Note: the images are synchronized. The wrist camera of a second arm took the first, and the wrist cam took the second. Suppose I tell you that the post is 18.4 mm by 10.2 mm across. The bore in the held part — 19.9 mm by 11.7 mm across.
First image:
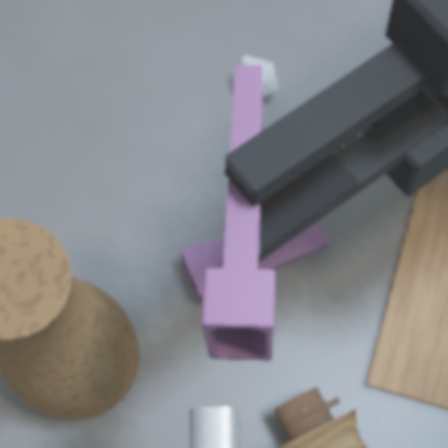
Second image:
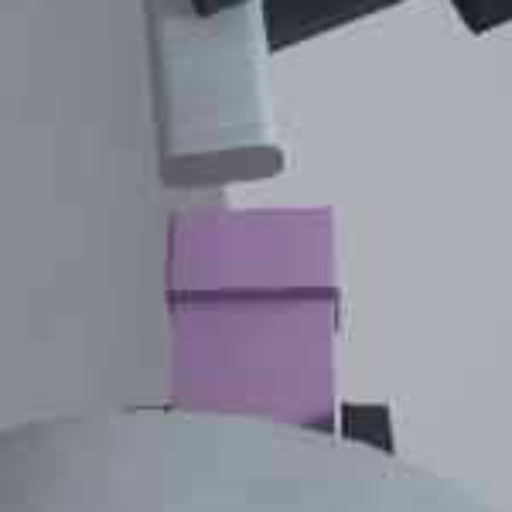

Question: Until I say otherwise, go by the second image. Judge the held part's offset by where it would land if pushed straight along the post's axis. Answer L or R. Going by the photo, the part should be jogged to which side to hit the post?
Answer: L

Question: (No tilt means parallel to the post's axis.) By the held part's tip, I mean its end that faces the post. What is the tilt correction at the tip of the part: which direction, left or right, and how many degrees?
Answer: Left, 6.9°

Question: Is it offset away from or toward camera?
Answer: Toward

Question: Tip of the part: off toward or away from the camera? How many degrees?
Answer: Away, 2.5°

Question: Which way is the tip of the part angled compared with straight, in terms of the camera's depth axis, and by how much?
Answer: Away from the camera, 2.5°
